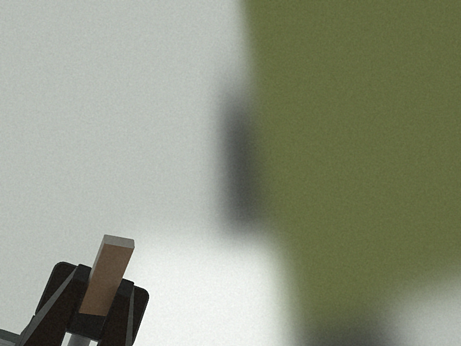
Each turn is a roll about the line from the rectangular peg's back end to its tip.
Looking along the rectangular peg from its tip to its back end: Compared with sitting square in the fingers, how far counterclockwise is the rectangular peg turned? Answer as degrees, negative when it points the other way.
14.5
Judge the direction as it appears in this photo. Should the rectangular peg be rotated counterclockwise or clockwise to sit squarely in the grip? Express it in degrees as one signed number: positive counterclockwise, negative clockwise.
-14.5
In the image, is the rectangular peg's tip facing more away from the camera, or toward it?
Toward
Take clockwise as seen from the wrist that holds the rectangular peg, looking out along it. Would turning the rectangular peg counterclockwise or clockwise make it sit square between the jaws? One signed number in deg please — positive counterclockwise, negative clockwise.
14.5
